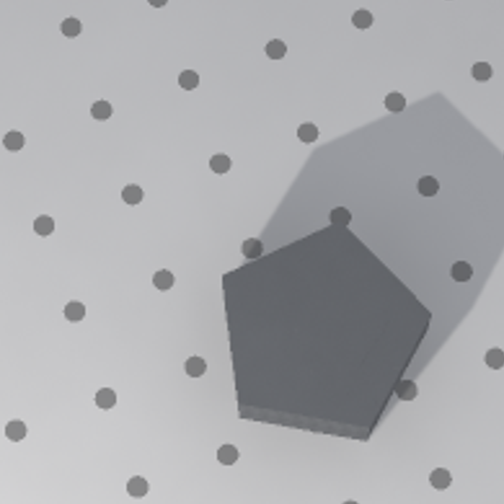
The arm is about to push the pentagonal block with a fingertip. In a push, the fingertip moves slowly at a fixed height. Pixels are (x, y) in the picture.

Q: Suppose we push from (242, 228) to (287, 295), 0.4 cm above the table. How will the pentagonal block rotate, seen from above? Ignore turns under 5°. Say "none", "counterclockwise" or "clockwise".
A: none
